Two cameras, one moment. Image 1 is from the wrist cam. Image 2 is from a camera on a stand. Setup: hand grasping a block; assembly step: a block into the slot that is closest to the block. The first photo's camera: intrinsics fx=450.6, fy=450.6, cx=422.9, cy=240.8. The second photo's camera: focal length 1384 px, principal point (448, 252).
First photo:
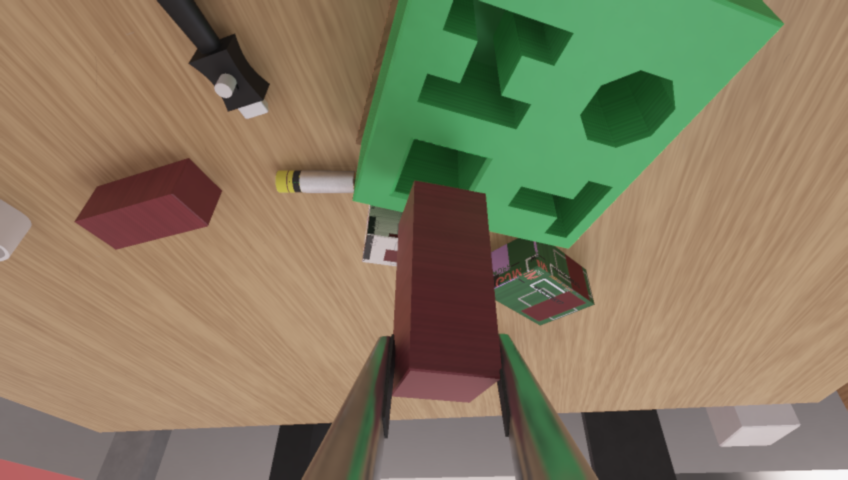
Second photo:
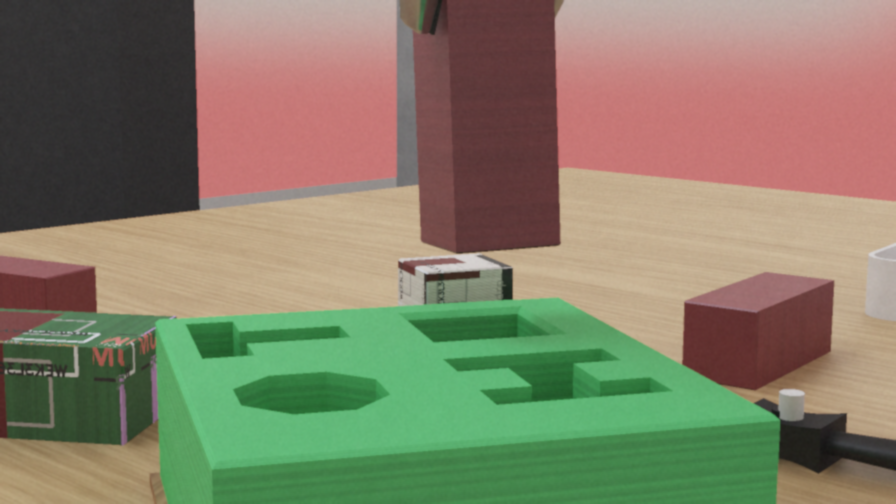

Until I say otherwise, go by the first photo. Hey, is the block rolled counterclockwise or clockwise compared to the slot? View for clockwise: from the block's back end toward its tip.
counterclockwise

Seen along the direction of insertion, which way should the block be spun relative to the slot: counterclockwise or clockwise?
It should be spun clockwise.

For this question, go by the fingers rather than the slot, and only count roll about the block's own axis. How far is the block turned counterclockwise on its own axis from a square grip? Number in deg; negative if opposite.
-17

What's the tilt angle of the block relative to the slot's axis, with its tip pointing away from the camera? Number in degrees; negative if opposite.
-3

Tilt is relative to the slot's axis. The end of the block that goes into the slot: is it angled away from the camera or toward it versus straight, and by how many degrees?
Toward the camera, 3°

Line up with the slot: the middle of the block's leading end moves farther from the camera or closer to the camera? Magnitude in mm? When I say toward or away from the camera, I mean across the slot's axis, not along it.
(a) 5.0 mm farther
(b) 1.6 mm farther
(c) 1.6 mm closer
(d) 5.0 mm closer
a

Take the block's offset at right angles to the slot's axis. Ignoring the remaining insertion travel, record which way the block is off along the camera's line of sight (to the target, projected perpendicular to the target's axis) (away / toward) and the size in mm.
Toward, 5.0 mm

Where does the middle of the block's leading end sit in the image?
(440, 208)

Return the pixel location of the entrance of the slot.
(438, 178)

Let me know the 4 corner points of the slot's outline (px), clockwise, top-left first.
(413, 141), (487, 160), (459, 209), (393, 194)

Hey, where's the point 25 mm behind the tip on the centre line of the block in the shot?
(440, 254)

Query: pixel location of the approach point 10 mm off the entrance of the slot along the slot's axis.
(438, 192)

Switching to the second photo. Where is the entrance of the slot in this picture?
(480, 323)

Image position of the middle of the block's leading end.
(489, 244)

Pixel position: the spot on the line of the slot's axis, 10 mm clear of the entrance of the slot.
(480, 290)

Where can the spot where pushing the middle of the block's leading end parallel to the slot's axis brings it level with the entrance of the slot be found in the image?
(488, 326)

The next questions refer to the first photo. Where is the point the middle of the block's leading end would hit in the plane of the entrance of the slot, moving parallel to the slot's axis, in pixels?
(440, 170)

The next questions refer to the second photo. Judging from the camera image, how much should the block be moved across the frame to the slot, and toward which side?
2.5 mm toward the left

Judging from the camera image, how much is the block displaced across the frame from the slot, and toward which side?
2.5 mm toward the right
